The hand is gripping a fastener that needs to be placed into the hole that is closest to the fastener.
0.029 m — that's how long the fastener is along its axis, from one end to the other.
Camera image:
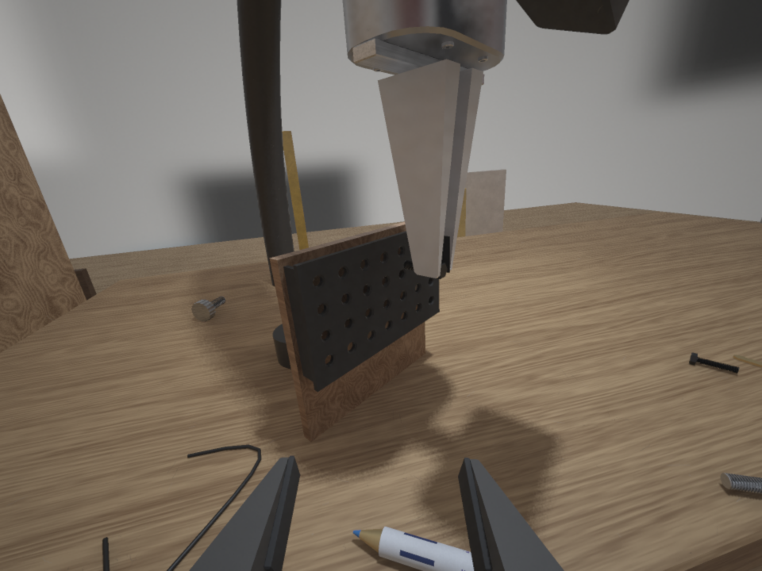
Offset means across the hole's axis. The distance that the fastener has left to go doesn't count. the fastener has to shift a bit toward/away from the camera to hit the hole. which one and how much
toward, 2 mm
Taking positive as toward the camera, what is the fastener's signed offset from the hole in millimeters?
-2 mm
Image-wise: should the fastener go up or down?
Up
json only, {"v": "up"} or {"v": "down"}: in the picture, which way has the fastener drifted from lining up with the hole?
{"v": "down"}
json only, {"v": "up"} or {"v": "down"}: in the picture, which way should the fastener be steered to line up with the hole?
{"v": "up"}
